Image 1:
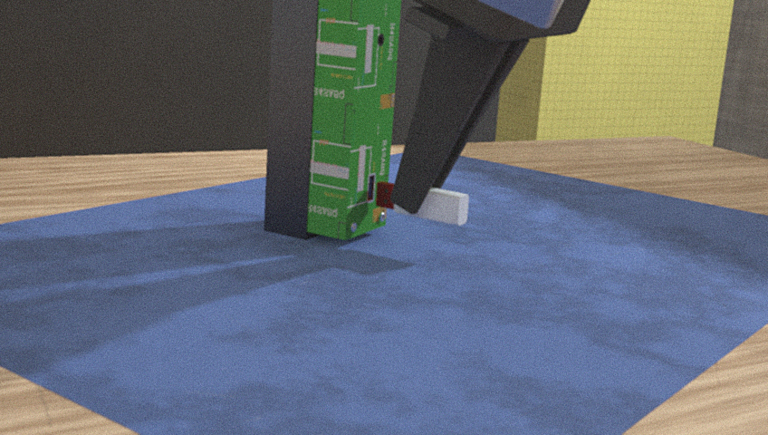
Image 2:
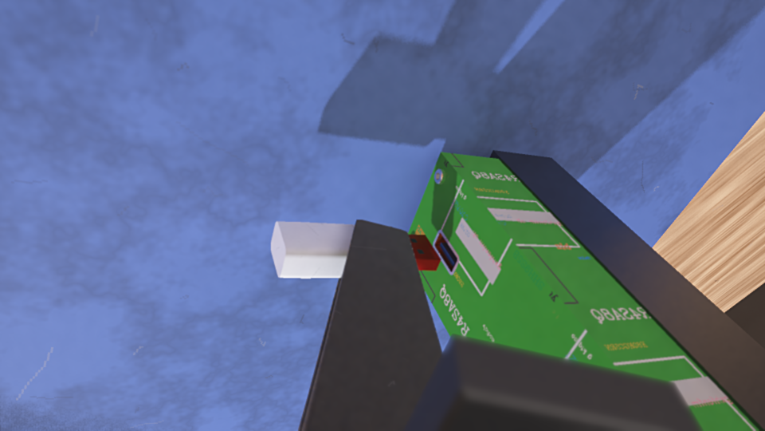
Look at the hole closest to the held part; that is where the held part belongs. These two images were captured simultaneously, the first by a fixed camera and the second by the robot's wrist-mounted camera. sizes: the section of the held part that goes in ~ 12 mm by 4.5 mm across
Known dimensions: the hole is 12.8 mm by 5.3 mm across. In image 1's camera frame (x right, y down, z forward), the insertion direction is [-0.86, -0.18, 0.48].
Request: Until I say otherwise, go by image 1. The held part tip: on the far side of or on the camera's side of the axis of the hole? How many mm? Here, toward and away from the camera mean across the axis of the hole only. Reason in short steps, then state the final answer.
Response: Image 1: leading end at (378, 193), hole at (371, 188)
Image 2: leading end at (431, 252), hole at (445, 251)
Let g be the gap along the axis, d the offset away from image 1's camera, and s the offset downward in image 1
s ≈ 1.9 mm
In image 1 it looks 4.0 mm out along the axis: 0.87 g + 0.49 d = 4.0
In image 2 it looks 0.2 mm across the axis (down is positive): 0.6 d - 0.8 s = 0.2
Solving: g = 3.0 mm, d = 2.9 mm
=> Far side, 2.9 mm
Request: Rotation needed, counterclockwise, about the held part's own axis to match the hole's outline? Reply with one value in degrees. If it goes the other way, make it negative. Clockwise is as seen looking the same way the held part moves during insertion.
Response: -1
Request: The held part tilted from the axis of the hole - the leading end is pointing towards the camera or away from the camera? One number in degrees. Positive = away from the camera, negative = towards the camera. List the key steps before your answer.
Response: Leading end at (378, 193)
30 mm back along its center line: (432, 203)
If it were straight, that would be at (432, 203)
The difference has a component of 0.0 px away from the camera
At about 0.92 px/mm, that's 0.0 / 0.92 = 0.0 mm
Its tail end leans asin(0.0 / 30) = 0° that way
=> 0
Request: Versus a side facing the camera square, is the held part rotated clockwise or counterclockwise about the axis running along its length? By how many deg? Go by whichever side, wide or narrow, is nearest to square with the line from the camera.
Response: Counterclockwise, 15 degrees
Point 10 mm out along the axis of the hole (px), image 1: (388, 191)
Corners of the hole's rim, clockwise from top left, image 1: (369, 176), (374, 174), (373, 199), (367, 201)
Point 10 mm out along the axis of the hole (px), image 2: (416, 251)
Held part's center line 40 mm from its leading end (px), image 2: (302, 249)
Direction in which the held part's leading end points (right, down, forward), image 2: [0.90, 0.05, 0.43]
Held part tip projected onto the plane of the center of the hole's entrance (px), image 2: (439, 252)
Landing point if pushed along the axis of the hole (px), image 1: (373, 192)
